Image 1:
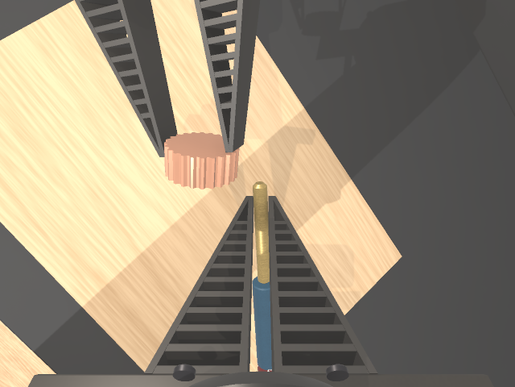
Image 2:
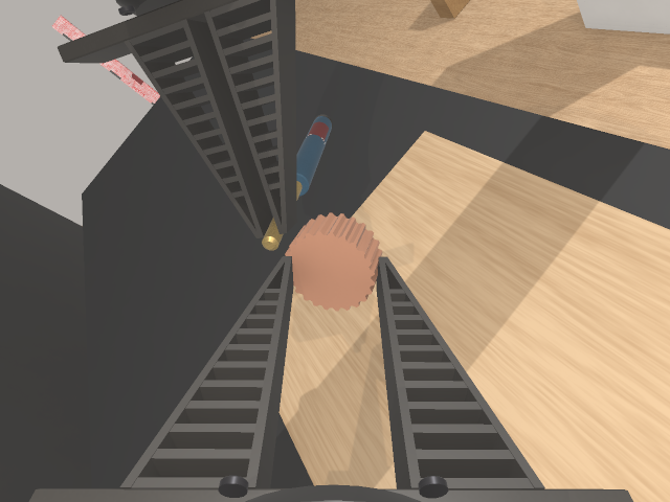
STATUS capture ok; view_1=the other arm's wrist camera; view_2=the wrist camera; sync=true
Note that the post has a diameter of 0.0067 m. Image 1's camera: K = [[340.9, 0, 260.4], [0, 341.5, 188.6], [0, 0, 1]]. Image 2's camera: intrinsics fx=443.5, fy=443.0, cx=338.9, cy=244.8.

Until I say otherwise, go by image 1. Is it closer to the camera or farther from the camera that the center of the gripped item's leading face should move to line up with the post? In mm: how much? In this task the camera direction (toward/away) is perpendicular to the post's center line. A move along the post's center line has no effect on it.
10.0 mm closer
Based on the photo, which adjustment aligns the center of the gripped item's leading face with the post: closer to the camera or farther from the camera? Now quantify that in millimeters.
10.0 mm closer
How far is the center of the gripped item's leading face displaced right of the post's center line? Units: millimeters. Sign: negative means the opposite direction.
-26.0
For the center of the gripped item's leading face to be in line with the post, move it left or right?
right
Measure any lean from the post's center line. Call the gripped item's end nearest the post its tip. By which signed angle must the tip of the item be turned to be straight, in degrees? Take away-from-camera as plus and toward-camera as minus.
-5°
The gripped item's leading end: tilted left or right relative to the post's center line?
left
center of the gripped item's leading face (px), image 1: (201, 172)
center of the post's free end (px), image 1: (259, 182)
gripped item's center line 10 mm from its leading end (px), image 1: (202, 152)
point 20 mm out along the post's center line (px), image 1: (257, 139)
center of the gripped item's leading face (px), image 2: (339, 252)
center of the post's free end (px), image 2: (269, 245)
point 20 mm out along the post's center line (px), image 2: (255, 276)
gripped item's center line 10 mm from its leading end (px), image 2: (331, 267)
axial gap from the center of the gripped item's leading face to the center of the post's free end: 3.5 mm
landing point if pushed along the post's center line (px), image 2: (340, 247)
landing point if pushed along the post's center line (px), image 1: (202, 179)
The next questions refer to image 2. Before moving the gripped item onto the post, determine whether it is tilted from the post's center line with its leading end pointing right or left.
right
